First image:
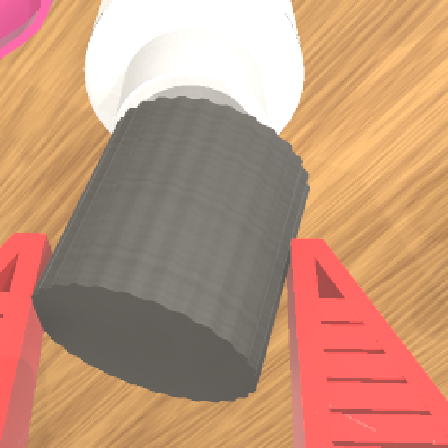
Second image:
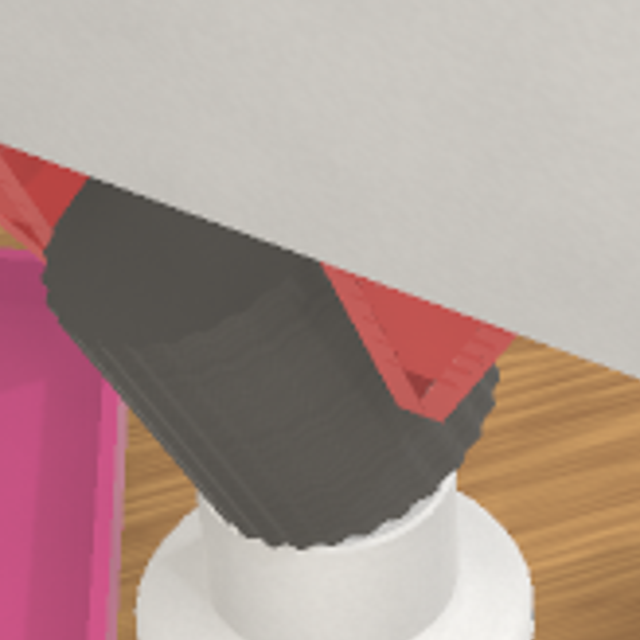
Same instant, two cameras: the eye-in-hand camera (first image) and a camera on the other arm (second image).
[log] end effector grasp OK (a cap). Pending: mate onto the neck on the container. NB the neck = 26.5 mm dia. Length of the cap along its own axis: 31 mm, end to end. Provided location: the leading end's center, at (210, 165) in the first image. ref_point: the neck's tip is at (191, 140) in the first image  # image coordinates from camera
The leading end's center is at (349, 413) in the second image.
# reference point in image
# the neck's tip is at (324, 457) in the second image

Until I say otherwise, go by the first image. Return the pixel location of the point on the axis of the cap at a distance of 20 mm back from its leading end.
(168, 274)
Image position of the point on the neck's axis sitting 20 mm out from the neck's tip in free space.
(187, 218)
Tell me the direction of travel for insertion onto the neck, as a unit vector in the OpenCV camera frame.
[0.00, -0.52, 0.85]
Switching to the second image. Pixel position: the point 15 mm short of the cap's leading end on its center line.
(279, 319)
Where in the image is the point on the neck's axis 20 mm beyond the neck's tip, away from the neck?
(314, 305)
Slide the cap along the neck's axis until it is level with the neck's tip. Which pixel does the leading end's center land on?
(352, 467)
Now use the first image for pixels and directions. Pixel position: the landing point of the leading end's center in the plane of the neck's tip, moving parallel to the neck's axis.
(210, 139)
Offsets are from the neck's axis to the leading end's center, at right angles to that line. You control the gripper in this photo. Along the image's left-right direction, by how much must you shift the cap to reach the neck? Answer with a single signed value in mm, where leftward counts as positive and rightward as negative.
+3.2 mm
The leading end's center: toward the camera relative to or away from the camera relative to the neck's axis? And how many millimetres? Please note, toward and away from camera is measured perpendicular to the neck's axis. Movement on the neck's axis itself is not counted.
toward, 0.3 mm
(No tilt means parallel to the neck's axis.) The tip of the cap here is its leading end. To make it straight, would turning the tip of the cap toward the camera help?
No
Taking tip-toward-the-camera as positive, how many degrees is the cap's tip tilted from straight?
19 degrees
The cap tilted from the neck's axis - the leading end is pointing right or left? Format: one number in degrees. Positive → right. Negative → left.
16
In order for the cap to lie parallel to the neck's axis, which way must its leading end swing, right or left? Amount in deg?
left, 16°
